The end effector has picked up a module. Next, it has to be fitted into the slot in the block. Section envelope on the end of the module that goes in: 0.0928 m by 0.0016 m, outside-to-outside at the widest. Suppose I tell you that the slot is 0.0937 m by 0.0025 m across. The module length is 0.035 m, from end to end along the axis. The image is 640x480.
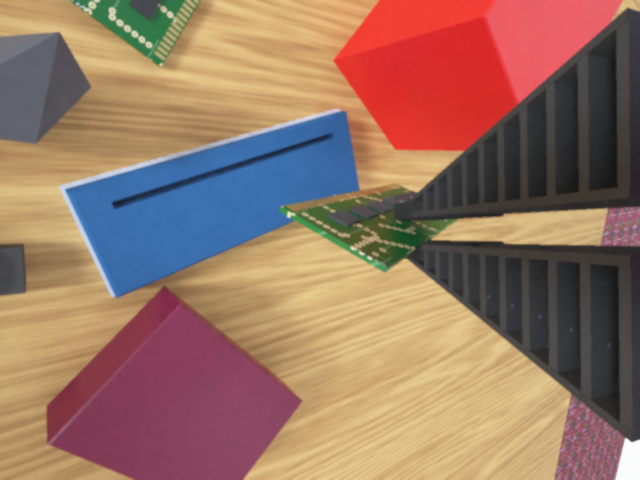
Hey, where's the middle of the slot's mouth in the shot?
(240, 164)
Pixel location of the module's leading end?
(352, 193)
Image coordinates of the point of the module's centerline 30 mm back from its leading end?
(423, 229)
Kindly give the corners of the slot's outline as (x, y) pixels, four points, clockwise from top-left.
(116, 200), (330, 132), (332, 138), (119, 207)
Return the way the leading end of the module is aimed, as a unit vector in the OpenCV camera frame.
[-0.79, -0.46, 0.39]
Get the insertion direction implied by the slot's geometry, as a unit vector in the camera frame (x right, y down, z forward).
[-0.58, -0.19, 0.79]
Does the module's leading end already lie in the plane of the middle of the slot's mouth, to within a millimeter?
no
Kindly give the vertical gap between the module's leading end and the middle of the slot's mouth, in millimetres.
28.1 mm
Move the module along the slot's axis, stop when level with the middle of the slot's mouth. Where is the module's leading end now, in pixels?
(310, 186)
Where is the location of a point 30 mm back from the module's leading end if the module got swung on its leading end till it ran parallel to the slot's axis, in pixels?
(413, 203)
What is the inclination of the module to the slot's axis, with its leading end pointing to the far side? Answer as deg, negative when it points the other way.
-26.1
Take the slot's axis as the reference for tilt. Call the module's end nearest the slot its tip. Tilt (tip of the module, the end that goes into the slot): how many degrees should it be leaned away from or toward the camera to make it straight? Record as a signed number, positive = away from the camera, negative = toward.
26.1°
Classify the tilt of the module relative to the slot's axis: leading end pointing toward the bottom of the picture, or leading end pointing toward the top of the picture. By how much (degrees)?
up, 17.2°
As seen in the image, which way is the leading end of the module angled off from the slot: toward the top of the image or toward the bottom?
top
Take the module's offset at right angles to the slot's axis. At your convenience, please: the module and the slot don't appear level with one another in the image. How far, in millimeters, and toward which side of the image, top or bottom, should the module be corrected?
Toward the top, 5.1 mm
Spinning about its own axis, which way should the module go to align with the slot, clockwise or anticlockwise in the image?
It should go anticlockwise.
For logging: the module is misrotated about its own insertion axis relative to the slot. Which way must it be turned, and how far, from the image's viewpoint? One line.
counterclockwise 19.9 degrees
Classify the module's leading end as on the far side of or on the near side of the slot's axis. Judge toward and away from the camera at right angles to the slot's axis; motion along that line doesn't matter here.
far side
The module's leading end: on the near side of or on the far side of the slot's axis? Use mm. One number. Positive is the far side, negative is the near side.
34.0
